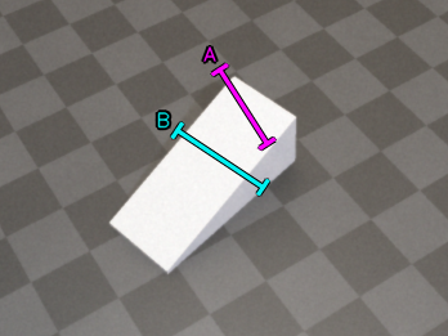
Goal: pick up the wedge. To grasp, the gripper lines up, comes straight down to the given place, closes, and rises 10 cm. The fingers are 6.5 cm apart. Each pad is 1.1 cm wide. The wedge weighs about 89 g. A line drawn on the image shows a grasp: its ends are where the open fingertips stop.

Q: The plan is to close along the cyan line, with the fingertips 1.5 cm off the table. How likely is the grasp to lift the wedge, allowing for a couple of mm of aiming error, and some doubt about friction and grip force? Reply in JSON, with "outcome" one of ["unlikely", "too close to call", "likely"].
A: {"outcome": "likely"}
